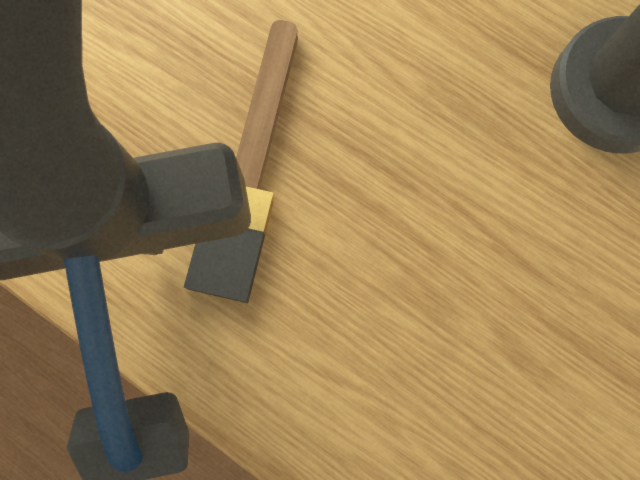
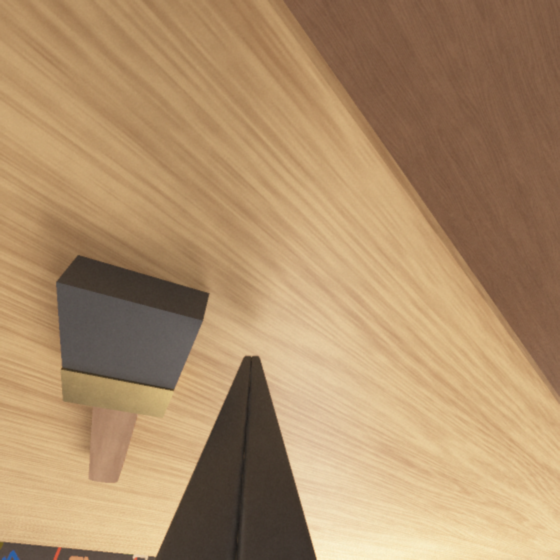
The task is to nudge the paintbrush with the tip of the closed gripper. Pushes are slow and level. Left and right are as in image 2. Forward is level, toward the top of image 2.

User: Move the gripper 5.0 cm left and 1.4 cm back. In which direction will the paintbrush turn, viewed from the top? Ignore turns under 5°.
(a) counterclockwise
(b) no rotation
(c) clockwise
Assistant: a

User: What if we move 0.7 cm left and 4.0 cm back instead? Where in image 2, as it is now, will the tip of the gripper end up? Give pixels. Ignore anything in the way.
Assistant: (242, 407)
